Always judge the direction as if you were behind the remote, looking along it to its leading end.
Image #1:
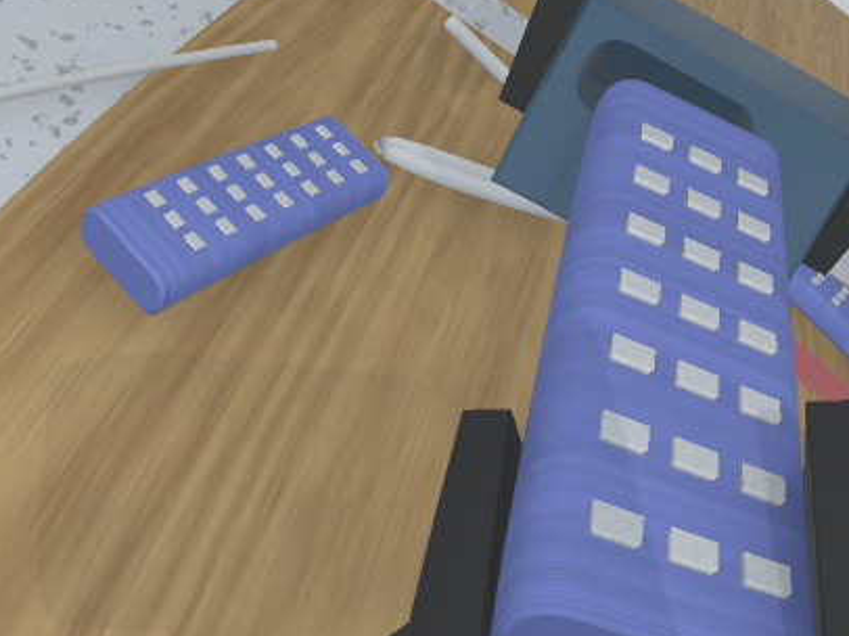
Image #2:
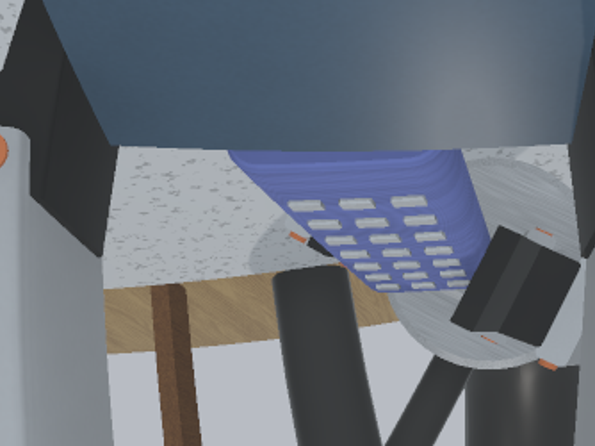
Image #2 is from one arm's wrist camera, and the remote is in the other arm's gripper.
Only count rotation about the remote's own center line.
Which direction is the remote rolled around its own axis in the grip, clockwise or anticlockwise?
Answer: clockwise

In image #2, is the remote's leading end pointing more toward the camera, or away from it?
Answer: toward
